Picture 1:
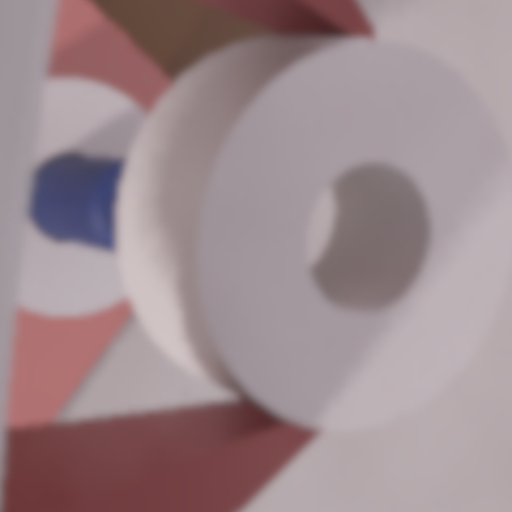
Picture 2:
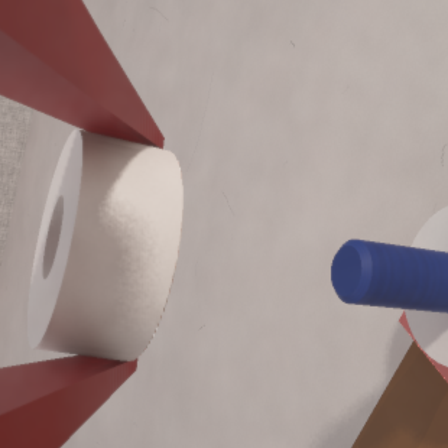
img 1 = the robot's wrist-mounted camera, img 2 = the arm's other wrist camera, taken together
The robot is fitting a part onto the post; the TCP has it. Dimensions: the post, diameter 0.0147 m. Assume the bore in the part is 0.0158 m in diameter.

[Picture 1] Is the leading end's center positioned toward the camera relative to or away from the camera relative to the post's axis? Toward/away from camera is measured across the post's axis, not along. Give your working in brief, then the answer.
Picture 1: leading end at [277, 215], post at [139, 208]
Picture 2: leading end at [146, 254], post at [345, 270]
Let g be the gap along the axis, d the offset away from picture 1's camera, and s the offset downward in picture 1
s ≈ -1.4 mm
In picture 1 it looks 15.6 mm out along the axis: 0.36 g + 0.93 d + 0.01 s = 15.6
In picture 2 it looks 37.9 mm out along the axis: 0.8 g + 0.59 d = 37.9
Solving: g = 49.0 mm, d = -2.2 mm
=> toward
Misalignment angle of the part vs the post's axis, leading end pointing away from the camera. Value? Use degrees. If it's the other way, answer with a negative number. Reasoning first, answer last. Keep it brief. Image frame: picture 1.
If it were straight, the part would be seen about 27° from end-on
It's seen about 33° from end-on
Its back end leans 33 - 27 = 6° away from the camera, so its leading end points toward the camera
=> -6
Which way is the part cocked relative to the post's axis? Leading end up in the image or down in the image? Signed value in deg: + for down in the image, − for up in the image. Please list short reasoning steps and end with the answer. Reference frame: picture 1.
Leading end at [277, 215]
10 mm back along its center line: [326, 228]
If it were straight, that would be at [319, 220]
The difference has a component of 6.3 px down in the image
At about 9.34 px/mm, that's 6.3 / 9.34 = 0.7 mm
Its back end leans asin(0.7 / 10) = 4° that way, so its leading end points up in the image
=> -4
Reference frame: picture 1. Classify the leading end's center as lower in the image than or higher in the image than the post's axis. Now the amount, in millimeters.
higher, 1.4 mm
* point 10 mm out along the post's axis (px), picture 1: [164, 211]
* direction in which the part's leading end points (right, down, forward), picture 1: [-0.66, -0.10, 0.75]
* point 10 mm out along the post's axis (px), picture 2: [308, 266]
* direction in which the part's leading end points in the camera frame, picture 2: [0.91, 0.20, 0.35]
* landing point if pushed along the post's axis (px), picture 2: [350, 277]
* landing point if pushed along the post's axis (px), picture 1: [128, 196]
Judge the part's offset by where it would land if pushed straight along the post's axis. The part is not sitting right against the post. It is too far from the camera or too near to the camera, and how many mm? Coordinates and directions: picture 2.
Too near to the camera, by 1.9 mm.
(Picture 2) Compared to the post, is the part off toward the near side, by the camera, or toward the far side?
Toward the near side, 1.9 mm.
